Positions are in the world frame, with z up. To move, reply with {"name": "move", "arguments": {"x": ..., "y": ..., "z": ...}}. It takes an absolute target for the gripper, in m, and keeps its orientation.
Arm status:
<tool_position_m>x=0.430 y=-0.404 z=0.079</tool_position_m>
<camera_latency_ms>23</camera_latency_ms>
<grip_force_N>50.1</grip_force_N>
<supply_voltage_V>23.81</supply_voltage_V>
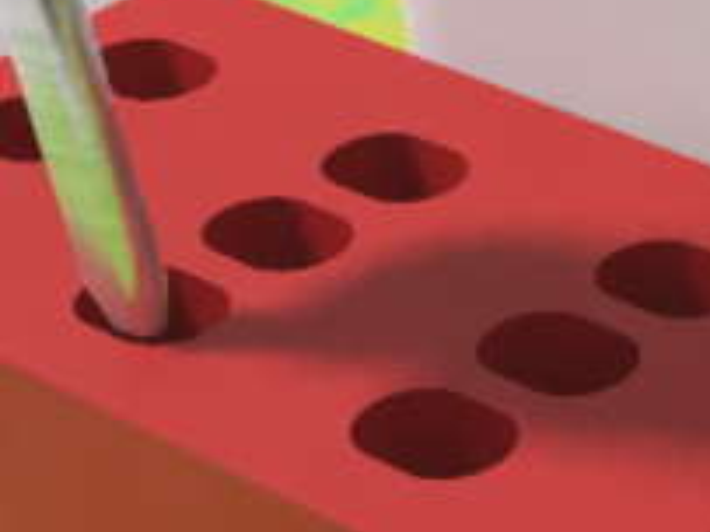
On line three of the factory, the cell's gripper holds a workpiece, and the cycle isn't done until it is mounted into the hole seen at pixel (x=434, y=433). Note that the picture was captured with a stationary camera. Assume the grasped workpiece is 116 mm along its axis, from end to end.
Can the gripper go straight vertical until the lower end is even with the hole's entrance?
{"name": "move", "arguments": {"x": 0.430, "y": -0.404, "z": 0.079}}
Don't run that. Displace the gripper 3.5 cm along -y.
{"name": "move", "arguments": {"x": 0.430, "y": -0.439, "z": 0.079}}
